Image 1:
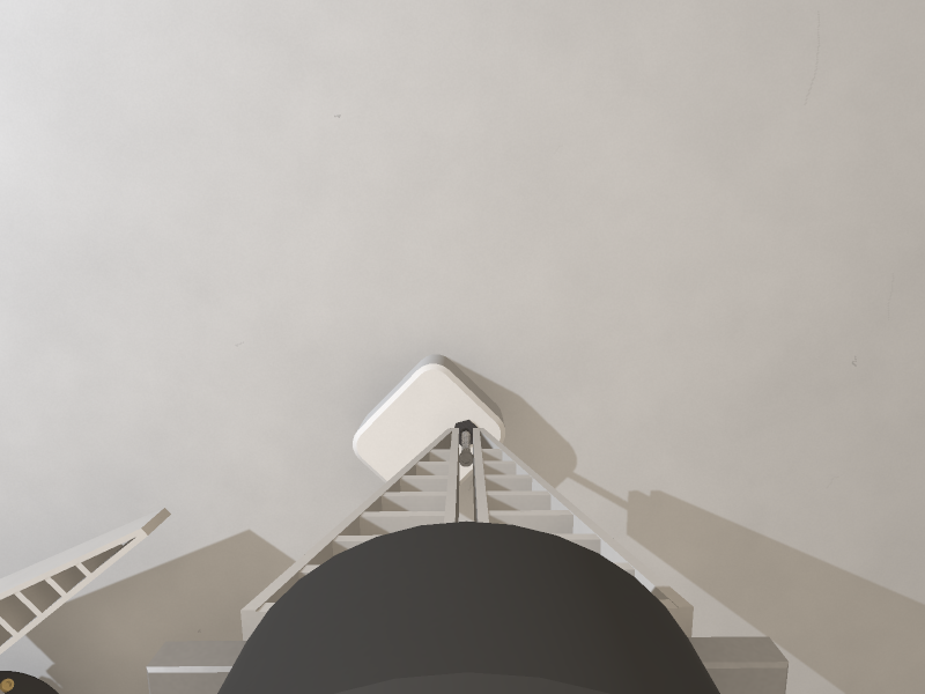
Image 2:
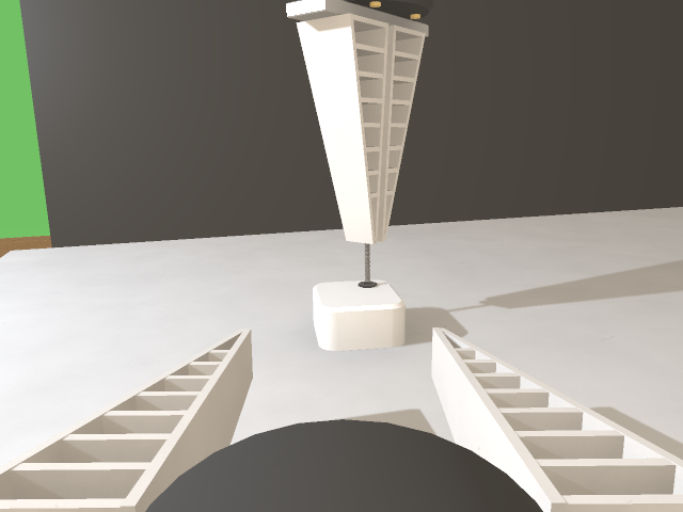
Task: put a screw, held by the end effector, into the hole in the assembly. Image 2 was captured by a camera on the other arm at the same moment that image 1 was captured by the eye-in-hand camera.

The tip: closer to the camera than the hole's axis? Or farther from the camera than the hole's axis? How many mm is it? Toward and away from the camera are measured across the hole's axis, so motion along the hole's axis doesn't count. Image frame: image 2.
Farther, 0.1 mm
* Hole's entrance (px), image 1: (465, 433)
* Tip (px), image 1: (465, 434)
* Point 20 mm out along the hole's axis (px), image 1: (465, 452)
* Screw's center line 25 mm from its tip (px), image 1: (466, 459)
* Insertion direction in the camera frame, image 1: [0.00, -0.18, 0.98]
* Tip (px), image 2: (367, 281)
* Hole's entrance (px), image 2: (367, 283)
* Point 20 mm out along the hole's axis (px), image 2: (367, 246)
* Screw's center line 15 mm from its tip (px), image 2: (367, 253)
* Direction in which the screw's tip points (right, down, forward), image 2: [0.02, 0.98, 0.22]
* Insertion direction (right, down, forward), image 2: [0.01, 0.98, 0.22]
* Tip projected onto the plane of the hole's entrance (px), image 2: (367, 283)
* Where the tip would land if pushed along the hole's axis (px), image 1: (465, 433)

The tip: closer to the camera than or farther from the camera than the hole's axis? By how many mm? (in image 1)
Closer, 0.1 mm
